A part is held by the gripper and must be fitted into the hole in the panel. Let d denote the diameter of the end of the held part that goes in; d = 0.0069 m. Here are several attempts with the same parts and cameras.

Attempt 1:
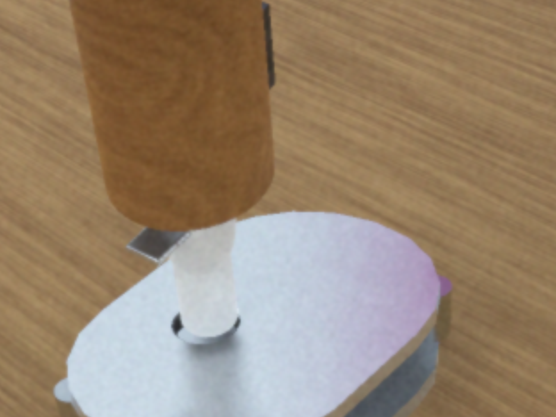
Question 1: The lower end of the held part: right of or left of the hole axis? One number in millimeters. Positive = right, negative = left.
1
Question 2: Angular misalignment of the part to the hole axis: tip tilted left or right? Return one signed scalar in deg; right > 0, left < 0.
1
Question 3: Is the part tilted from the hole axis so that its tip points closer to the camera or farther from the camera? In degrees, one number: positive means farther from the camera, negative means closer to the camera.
10
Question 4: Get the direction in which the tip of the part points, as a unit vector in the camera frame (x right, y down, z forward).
[0.16, 0.62, 0.77]

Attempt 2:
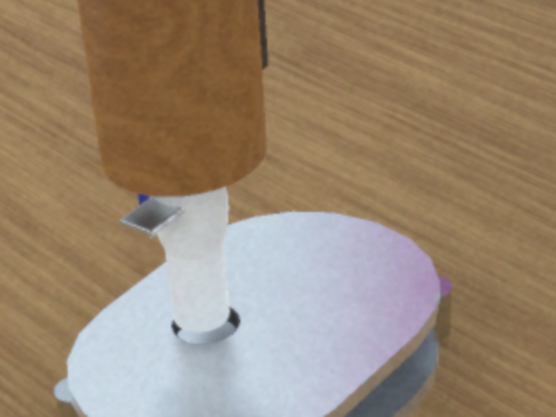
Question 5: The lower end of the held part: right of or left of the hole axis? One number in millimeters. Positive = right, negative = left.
0
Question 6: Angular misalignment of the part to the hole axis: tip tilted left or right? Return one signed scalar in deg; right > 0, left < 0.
0
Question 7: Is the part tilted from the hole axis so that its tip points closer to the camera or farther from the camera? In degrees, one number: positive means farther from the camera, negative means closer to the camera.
0
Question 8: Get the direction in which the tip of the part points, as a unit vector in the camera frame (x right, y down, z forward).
[0.13, 0.74, 0.66]

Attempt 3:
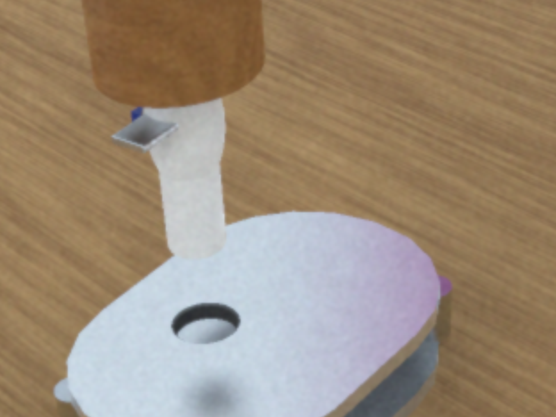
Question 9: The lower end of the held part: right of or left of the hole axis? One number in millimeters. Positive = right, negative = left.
0
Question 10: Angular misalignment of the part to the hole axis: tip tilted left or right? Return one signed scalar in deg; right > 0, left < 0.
0
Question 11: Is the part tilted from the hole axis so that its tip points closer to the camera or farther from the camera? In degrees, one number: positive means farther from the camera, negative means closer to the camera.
0
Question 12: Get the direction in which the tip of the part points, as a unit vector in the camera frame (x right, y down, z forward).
[0.13, 0.75, 0.65]

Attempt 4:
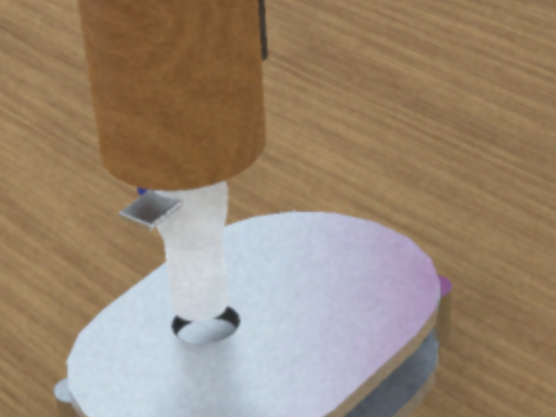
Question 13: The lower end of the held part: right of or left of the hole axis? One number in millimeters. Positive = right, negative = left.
0
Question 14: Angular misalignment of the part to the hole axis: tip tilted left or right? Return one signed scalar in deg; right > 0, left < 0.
0
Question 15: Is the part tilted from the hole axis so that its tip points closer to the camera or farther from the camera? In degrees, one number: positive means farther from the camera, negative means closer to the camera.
2
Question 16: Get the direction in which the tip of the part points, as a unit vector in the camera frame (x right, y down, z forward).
[0.13, 0.72, 0.68]

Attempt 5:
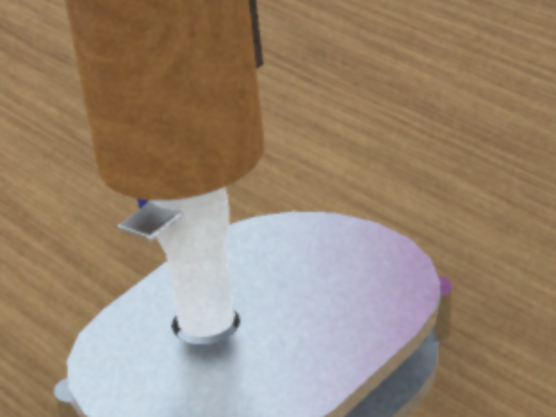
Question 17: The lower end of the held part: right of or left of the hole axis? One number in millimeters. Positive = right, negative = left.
0
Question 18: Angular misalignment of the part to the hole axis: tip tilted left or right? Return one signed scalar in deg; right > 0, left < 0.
2
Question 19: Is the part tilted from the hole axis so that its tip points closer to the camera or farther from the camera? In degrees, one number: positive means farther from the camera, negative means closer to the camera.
0
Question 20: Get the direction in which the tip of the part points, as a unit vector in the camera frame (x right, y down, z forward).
[0.17, 0.74, 0.65]
